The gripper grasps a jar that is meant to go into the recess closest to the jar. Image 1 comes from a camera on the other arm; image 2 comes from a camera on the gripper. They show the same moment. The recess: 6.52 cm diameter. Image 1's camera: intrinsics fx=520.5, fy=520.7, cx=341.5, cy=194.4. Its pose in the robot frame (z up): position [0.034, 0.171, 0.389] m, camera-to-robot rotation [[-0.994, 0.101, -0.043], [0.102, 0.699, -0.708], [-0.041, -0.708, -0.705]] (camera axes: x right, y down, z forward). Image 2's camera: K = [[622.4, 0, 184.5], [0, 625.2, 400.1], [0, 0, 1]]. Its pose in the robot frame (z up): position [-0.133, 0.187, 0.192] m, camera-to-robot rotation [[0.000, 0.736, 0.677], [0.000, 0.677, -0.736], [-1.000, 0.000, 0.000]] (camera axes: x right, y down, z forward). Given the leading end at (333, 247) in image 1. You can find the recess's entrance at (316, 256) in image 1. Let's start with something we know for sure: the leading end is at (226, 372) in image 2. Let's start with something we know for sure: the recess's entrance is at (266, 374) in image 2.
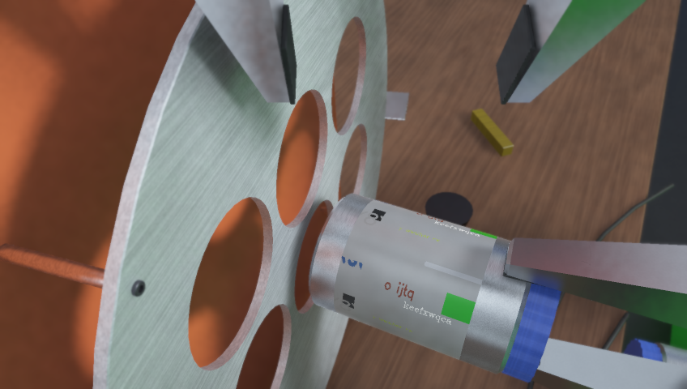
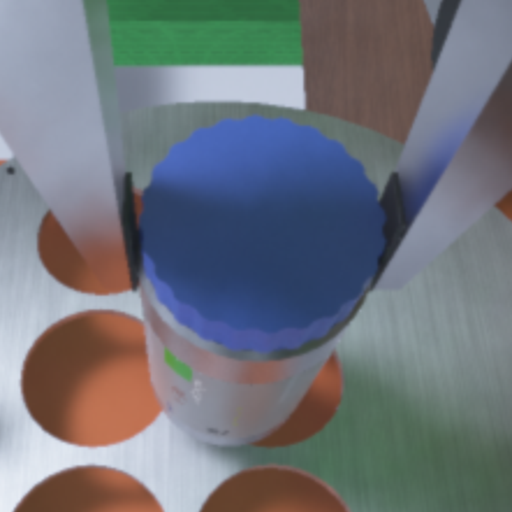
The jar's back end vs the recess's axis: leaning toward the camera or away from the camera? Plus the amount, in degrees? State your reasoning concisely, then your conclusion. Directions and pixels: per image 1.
If it were straight, the jar would be seen about 76° from end-on
It's seen about 73° from end-on
Its back end leans 76 - 73 = 3° toward the camera, so its leading end points away from the camera
Answer: 3° toward

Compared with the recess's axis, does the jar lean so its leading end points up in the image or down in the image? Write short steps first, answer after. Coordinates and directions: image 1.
Leading end at (333, 247)
50 mm back along its center line: (424, 279)
If it were straight, that would be at (427, 269)
The difference has a component of 10.5 px down in the image
At about 2.01 px/mm, that's 10.5 / 2.01 = 5.2 mm
Its back end leans asin(5.2 / 50) = 6° that way, so its leading end points up in the image
Answer: up

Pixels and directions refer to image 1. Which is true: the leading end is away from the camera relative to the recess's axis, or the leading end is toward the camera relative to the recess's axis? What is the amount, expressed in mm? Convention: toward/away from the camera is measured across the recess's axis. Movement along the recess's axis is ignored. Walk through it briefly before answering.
Image 1: leading end at (333, 247), recess at (316, 256)
Image 2: leading end at (226, 372), recess at (266, 374)
Let g be the gap along the axis, d the offset away from image 1's camera, and s the offset downward in image 1
s ≈ -6.5 mm
In image 1 it looks 8.0 mm out along the axis: 0.96 g + 0.27 d = 8.0
In image 2 it looks -15.7 mm across the axis (right is positive): 0.6 d + 0.8 s = -15.7
Solving: g = 13.3 mm, d = -17.5 mm
Answer: 17.5 mm toward
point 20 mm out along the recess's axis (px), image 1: (350, 264)
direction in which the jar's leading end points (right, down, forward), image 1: [-0.91, -0.28, 0.31]
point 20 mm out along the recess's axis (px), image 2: (273, 352)
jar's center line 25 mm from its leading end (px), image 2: (232, 349)
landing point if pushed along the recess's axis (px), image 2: (224, 386)
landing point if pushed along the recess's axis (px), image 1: (310, 242)

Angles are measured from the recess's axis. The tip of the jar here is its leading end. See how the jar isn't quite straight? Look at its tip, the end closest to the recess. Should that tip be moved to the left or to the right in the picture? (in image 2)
Right

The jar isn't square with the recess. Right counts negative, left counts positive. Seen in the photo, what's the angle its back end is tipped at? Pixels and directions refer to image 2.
-2°
